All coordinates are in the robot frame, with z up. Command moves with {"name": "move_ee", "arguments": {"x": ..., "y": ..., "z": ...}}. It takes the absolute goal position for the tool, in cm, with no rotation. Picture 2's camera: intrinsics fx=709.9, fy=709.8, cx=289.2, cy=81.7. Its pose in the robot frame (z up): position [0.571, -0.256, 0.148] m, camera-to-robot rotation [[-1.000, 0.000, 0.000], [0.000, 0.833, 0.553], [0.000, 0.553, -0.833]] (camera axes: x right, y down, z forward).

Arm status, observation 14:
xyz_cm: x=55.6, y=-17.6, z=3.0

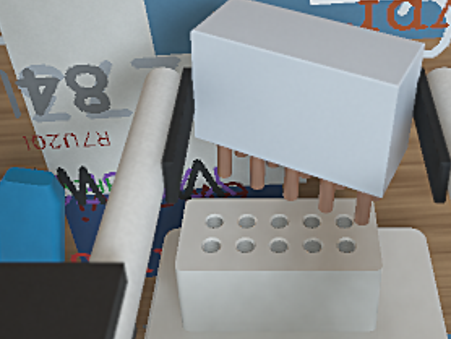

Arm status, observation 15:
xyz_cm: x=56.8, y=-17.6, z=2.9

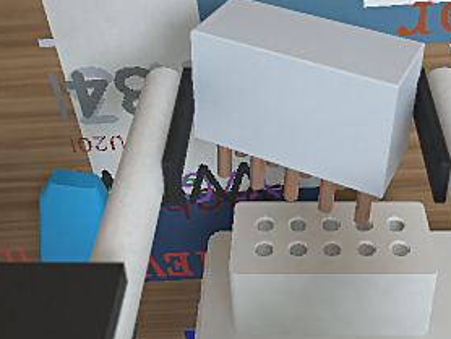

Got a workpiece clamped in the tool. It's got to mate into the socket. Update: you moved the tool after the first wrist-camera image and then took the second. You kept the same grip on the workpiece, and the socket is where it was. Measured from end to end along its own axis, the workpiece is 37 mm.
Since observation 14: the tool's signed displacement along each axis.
x=1.2, y=0.0, z=-0.1
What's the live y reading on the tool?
-17.6 cm
